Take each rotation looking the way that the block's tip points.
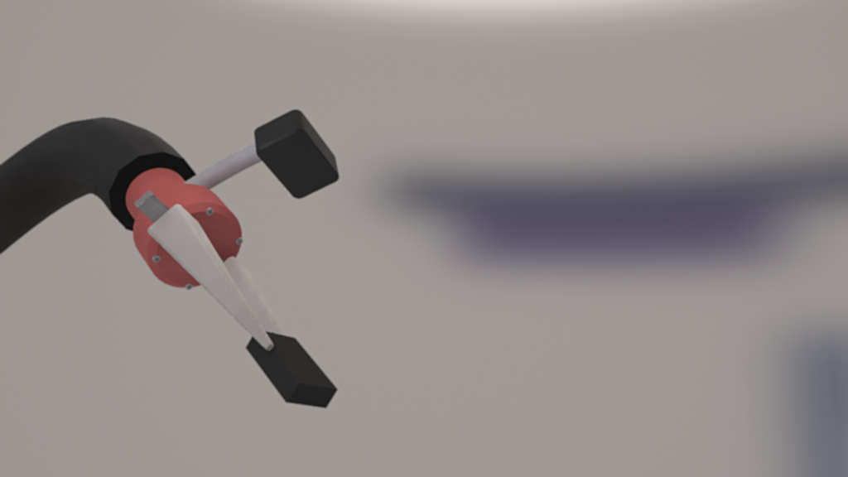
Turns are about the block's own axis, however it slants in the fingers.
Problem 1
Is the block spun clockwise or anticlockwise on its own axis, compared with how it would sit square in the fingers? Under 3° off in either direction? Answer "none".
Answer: Clockwise
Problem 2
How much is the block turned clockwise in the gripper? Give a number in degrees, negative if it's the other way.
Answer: 23
